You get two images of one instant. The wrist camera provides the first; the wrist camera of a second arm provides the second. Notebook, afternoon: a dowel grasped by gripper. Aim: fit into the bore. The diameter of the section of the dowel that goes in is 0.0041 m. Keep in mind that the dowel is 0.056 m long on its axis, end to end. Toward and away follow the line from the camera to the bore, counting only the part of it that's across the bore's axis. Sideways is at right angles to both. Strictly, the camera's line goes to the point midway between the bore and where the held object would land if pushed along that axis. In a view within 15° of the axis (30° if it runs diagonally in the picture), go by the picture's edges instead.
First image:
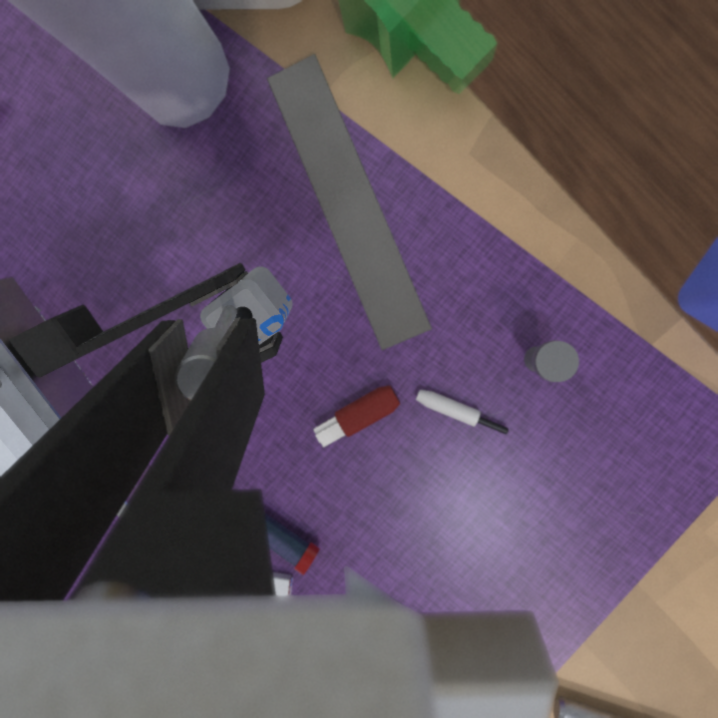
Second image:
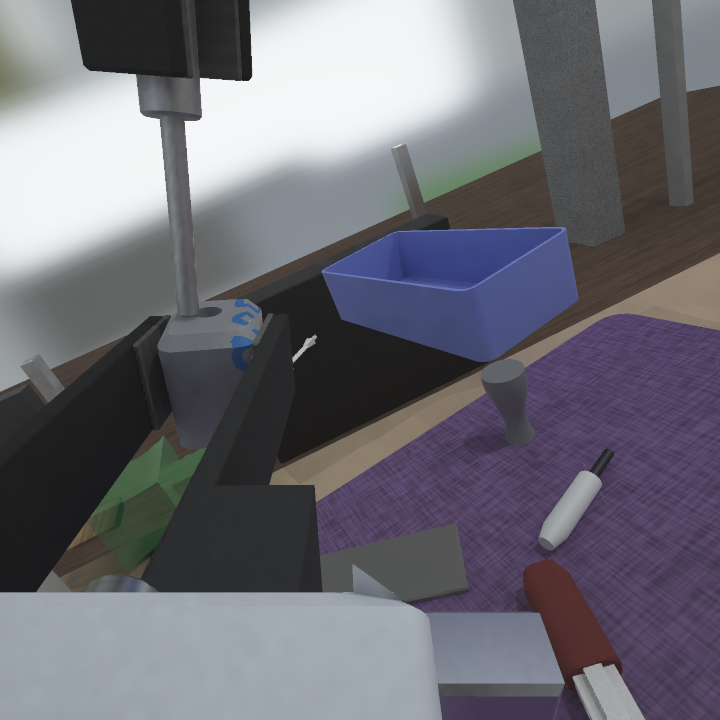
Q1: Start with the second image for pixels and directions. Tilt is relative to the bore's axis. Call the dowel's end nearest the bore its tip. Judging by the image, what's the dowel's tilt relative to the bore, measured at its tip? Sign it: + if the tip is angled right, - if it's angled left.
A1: -5.5°

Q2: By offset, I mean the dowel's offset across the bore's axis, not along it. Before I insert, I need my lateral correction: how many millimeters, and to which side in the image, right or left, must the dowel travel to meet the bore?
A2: 4 mm, right

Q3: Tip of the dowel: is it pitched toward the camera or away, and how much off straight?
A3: Toward, 6.4°

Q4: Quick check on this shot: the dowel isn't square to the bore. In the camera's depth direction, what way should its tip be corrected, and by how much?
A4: Away from the camera, 6.4°

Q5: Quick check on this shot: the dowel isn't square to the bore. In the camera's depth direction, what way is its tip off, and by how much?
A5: Toward the camera, 6.4°

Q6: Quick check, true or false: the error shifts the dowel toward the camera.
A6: True

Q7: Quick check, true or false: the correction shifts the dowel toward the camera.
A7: False

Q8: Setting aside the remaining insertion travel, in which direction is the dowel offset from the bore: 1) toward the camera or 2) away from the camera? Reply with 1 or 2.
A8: 1
